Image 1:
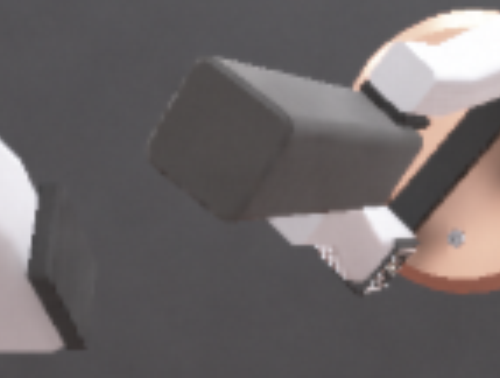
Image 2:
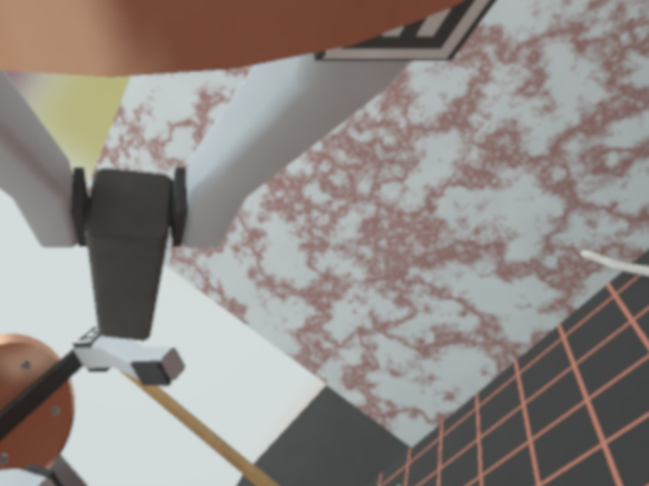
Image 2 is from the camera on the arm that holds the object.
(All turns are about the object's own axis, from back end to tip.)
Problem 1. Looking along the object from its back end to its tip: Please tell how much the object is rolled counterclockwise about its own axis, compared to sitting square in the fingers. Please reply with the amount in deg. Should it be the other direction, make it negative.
-6

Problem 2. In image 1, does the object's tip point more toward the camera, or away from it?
toward

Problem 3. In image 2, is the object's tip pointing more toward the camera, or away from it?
away
